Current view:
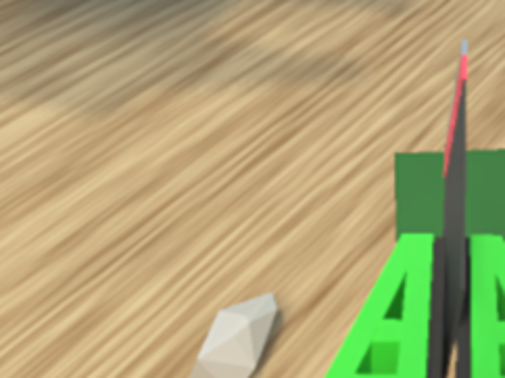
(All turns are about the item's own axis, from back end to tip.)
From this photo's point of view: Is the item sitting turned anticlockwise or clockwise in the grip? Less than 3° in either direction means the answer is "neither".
clockwise

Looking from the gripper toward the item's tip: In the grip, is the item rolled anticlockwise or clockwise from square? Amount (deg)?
8° clockwise

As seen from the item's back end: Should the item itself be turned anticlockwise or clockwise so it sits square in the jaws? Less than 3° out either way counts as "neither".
anticlockwise
